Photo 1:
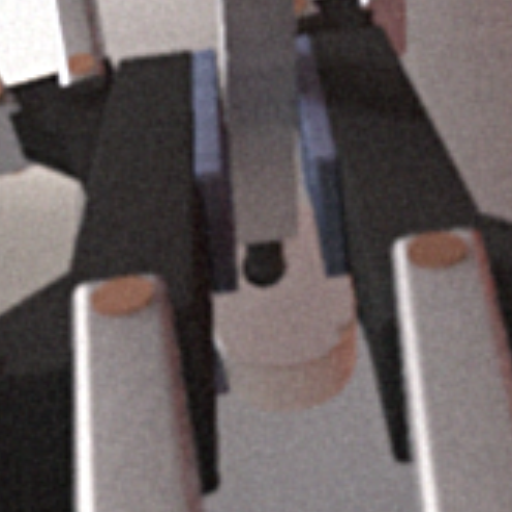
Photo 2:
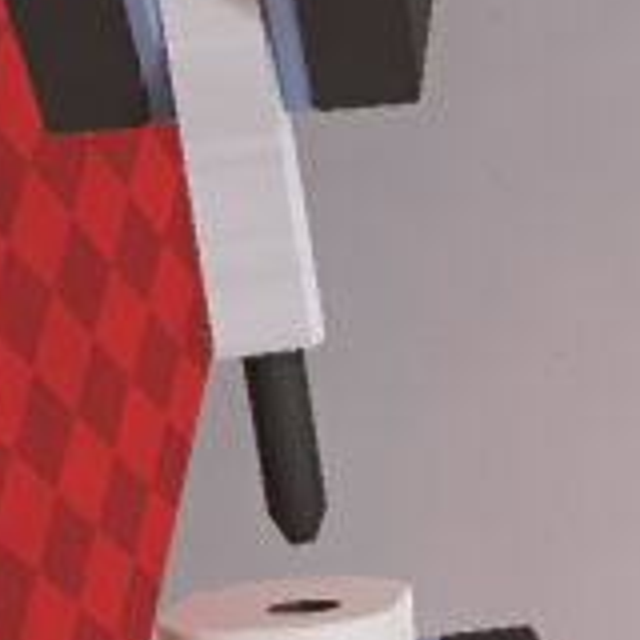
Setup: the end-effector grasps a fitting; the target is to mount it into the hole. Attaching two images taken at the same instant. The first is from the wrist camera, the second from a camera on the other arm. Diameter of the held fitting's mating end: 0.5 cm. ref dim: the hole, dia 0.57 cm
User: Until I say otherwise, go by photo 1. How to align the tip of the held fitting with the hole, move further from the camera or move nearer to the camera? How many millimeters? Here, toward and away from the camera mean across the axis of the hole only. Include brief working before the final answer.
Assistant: Photo 1: tip at (265, 274), hole at (264, 266)
Photo 2: tip at (302, 541), hole at (303, 607)
Let g be the gap along the axis, d the offset away from photo 1's camera, and s the offset to the right in photo 1
s ≈ 0.0 mm
In photo 1 it looks -1.1 mm out along the axis: 0.4 g + 0.92 d = -1.1
In photo 2 it looks 5.4 mm out along the axis: 0.98 g - 0.18 d + 0.02 s = 5.4
Solving: g = 4.9 mm, d = -3.3 mm
Answer: 3.3 mm further
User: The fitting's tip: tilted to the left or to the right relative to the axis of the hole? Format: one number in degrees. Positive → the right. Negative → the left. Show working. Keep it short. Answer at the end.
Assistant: Tip at (265, 274)
50 mm back along its center line: (257, 60)
If it were straight, that would be at (228, 87)
The difference has a component of 33.8 px to the right
At about 9.54 px/mm, that's 33.8 / 9.54 = 3.5 mm
Its tail end leans asin(3.5 / 50) = 4° that way, so its tip points to the left
Answer: -4
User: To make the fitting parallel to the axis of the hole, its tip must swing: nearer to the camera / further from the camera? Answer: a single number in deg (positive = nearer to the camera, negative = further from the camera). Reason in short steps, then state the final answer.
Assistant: Tip at (265, 274)
50 mm back along its center line: (257, 60)
If it were straight, that would be at (228, 87)
The difference has a component of 21.8 px further from the camera
At about 8.12 px/mm, that's 21.8 / 8.12 = 2.7 mm
Its tail end leans asin(2.7 / 50) = 3° that way, so its tip points nearer to the camera
Answer: -3
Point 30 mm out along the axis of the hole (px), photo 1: (244, 168)
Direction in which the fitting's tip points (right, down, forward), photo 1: [-0.06, 0.59, 0.80]
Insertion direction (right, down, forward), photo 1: [0.00, 0.54, 0.84]
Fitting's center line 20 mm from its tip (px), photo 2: (264, 299)
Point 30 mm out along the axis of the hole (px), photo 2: (273, 232)
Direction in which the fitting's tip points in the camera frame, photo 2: [0.13, 0.96, 0.26]
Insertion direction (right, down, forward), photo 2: [0.06, 0.98, 0.21]
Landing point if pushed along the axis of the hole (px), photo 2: (307, 599)
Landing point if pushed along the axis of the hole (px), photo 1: (268, 288)
